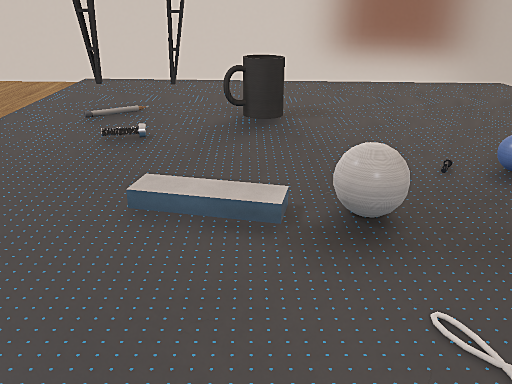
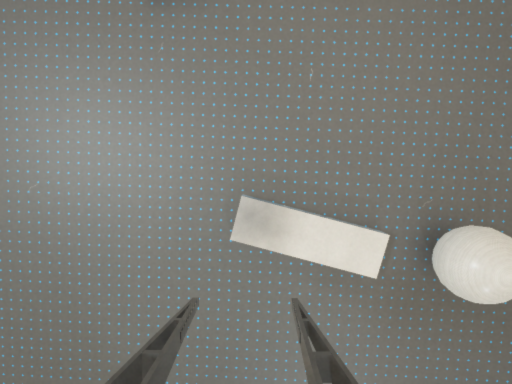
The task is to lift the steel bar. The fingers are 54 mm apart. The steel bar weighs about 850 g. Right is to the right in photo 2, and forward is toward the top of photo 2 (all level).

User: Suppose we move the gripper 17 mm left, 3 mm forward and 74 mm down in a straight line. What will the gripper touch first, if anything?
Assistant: Nothing
